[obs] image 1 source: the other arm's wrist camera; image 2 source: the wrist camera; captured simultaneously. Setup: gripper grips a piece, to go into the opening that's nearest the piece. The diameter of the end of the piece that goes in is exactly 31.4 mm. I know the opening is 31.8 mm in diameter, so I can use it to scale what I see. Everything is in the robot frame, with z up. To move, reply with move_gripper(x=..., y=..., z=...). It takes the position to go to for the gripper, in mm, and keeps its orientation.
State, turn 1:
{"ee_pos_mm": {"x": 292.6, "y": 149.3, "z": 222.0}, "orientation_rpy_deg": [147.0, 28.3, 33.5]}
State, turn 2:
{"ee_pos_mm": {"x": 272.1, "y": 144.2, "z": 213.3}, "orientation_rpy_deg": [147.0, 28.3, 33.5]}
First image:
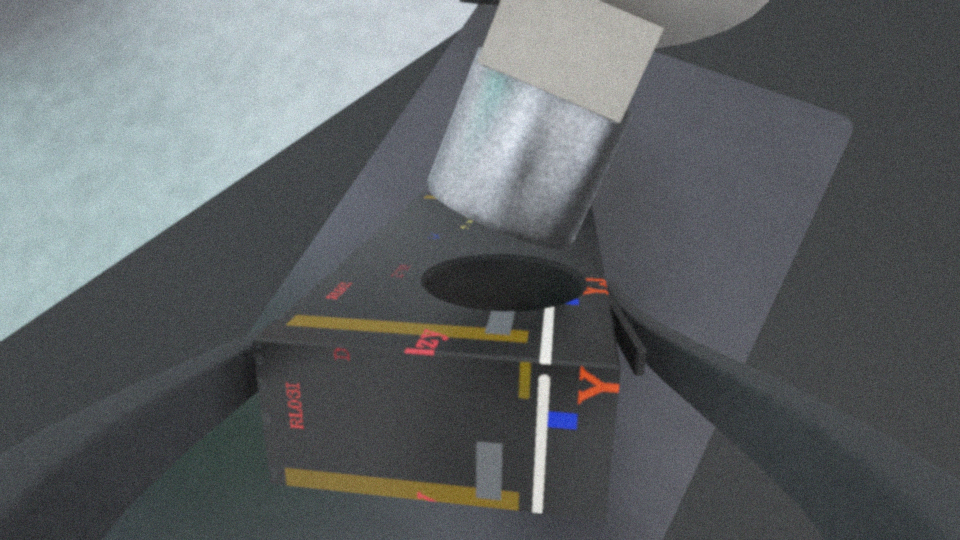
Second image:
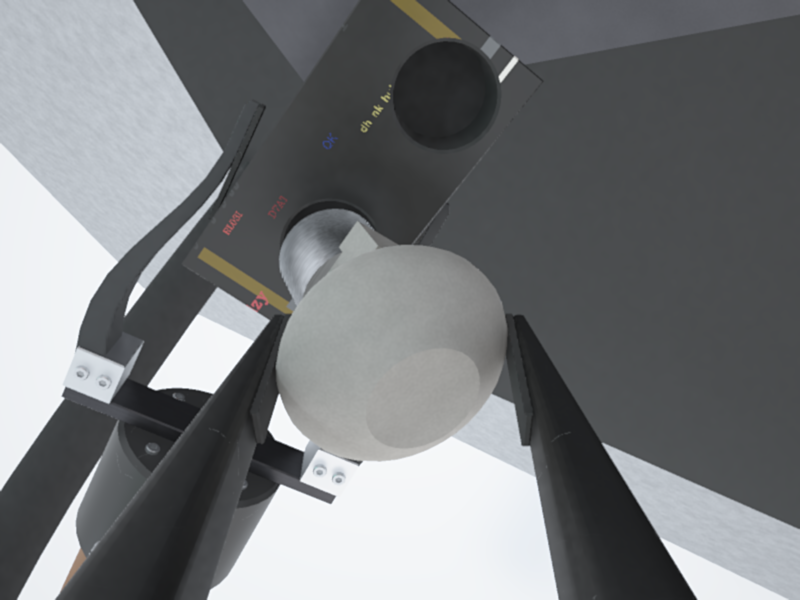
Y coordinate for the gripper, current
144.2
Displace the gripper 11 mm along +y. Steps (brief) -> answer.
Now at {"x": 272.1, "y": 144.2, "z": 213.3}
Move by {"x": 0.0, "y": 11.0, "z": 0.0}
x: 272.1 + 0.0 = 272.1
y: 144.2 + 11.0 = 155.2
z: 213.3 + 0.0 = 213.3
Answer: move_gripper(x=272.1, y=155.2, z=213.3)
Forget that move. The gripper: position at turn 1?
{"x": 292.6, "y": 149.3, "z": 222.0}
